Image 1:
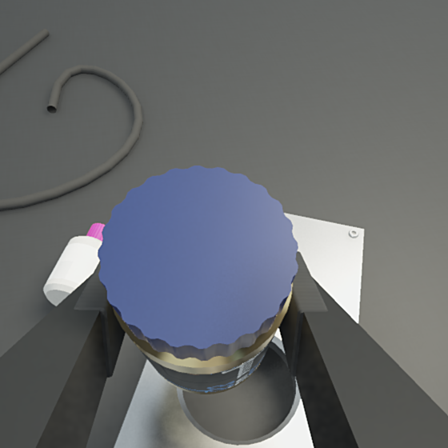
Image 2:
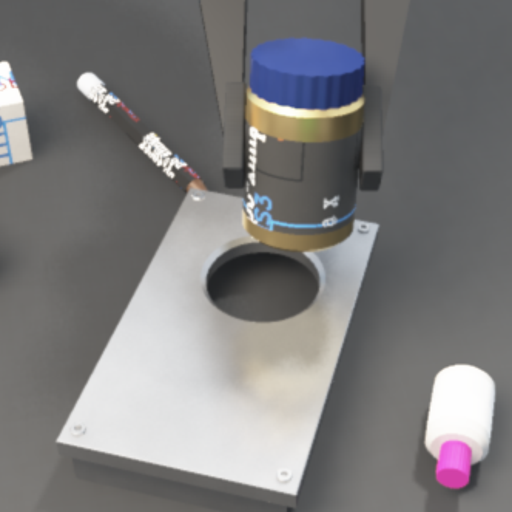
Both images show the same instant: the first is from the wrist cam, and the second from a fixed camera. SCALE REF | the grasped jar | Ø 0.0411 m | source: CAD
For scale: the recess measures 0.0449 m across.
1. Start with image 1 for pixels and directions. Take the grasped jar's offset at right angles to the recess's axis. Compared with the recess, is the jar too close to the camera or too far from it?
Too far
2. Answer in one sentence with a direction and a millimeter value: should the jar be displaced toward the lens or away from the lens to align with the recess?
It should be displaced 3.6 mm toward the lens.
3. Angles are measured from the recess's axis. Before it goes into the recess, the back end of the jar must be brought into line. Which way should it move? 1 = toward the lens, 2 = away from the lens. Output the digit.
2
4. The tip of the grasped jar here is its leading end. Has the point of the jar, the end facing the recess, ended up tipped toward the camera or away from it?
Away from it
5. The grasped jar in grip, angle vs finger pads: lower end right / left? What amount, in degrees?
2° right
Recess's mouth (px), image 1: (239, 379)
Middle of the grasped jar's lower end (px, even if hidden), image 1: (207, 331)
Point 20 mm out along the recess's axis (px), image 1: (243, 357)
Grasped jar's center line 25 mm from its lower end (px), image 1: (205, 310)
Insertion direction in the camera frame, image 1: [-0.07, 0.59, 0.80]
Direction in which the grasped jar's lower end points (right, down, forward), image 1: [-0.06, 0.38, 0.92]
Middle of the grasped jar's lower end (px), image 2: (298, 227)
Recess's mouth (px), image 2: (263, 276)
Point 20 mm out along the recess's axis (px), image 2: (263, 239)
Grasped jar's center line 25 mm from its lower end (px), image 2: (301, 166)
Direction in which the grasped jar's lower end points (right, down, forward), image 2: [-0.08, 0.88, 0.46]
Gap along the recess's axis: 30.4 mm
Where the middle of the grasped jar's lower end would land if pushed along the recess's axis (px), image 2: (295, 286)
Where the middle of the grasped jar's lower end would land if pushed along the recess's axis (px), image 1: (207, 368)
